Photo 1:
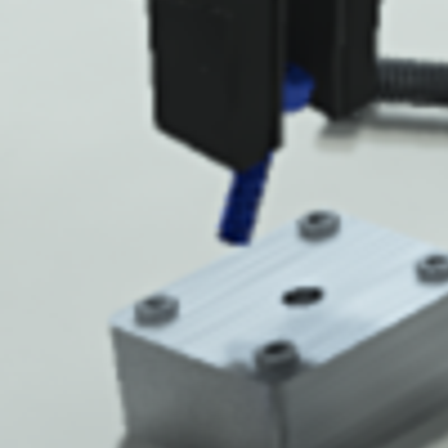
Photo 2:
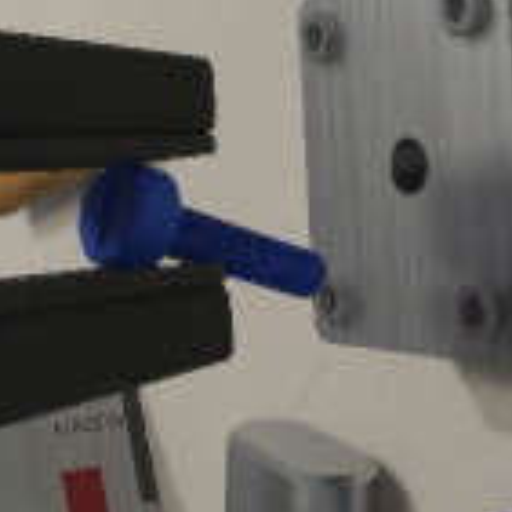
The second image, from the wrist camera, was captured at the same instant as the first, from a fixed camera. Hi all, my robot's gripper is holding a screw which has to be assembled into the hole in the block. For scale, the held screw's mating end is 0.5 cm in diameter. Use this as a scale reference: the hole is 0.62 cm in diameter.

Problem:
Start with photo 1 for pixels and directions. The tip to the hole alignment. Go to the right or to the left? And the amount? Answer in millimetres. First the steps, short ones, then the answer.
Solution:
Tip at (233, 240), hole at (303, 296)
Gap along the axis ≈ 13.5 mm
Pushed straight in, it lands at (245, 326)
Its miss has a component of 61.5 px to the left
Scale that way ≈ 7.44 px/mm
Offset = 61.5 / 7.44 = 8.3 mm
Final answer: 8.3 mm right
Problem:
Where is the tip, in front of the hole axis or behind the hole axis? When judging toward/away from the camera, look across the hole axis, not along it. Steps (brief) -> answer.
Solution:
Photo 1: tip at (233, 240), hole at (303, 296)
Photo 2: tip at (309, 275), hole at (408, 166)
Let g be the gap along the axis, d the offset away from photo 1's camera, and s the offset to the right in photo 1
s ≈ -8.3 mm
In photo 1 it looks 9.0 mm out along the axis: 0.89 g + 0.46 d = 9.0
In photo 2 it looks 10.4 mm across the axis (down is positive): -0.62 d - 0.78 s = 10.4
Solving: g = 13.4 mm, d = -6.3 mm
Final answer: in front
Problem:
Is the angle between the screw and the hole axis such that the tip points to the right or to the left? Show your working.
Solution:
Tip at (233, 240)
10 mm back along its center line: (250, 174)
If it were straight, that would be at (224, 175)
The difference has a component of 26.5 px to the right
At about 7.6 px/mm, that's 26.5 / 7.6 = 3.5 mm
Its back end leans asin(3.5 / 10) = 20° that way, so its tip points to the left
Final answer: left
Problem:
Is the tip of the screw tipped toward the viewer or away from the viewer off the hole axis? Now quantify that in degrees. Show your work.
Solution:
If it were straight, the screw would be seen about 63° from end-on
It's seen about 68° from end-on
Its back end leans 68 - 63 = 5° away from the viewer, so its tip points toward the viewer
Final answer: 5° toward
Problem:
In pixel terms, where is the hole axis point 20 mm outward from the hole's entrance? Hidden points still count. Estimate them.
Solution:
(286, 170)
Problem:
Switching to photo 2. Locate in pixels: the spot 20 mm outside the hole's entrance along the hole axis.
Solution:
(250, 173)
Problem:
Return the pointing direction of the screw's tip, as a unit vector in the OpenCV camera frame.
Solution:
[0.69, 0.25, 0.68]
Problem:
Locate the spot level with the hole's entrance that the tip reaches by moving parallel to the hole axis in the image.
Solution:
(411, 263)
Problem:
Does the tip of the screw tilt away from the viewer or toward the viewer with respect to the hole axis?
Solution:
away
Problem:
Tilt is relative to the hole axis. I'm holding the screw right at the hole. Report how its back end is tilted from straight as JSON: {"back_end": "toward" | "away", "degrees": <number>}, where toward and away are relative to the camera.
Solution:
{"back_end": "toward", "degrees": 11}
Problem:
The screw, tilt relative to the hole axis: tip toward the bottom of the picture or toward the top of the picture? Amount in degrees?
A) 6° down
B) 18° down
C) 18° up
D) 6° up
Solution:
B
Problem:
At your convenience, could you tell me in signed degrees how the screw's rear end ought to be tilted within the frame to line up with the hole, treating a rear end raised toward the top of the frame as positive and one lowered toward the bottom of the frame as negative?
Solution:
-18°
